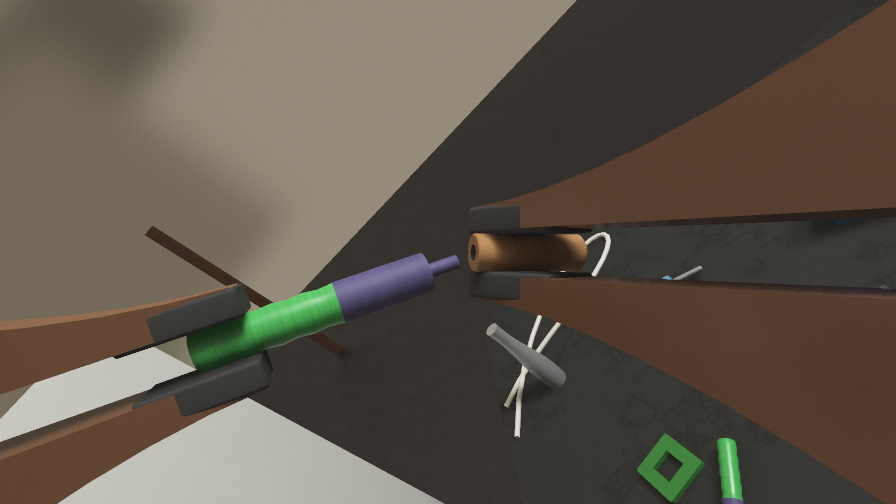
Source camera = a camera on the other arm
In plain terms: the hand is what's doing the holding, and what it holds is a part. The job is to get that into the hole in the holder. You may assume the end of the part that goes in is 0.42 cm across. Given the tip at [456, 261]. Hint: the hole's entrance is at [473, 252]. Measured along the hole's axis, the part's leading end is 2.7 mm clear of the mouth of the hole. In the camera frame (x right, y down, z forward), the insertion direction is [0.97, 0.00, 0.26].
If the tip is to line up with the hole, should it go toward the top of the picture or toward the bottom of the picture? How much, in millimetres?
2.6 mm up
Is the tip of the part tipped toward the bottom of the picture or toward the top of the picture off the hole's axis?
up
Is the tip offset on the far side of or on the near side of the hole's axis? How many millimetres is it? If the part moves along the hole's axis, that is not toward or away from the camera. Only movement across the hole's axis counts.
7.6 mm to the far side
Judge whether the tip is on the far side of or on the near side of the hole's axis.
far side
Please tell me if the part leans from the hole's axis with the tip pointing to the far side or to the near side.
far side
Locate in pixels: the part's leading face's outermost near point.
[459, 261]
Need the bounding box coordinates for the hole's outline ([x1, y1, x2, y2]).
[470, 244, 475, 261]
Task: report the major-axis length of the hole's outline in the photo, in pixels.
17
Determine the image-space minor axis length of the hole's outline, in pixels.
5
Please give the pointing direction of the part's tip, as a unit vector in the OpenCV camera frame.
[0.91, -0.31, 0.28]
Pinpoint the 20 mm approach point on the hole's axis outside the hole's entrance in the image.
[403, 252]
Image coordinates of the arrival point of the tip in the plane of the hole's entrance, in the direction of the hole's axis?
[465, 261]
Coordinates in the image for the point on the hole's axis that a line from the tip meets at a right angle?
[464, 252]
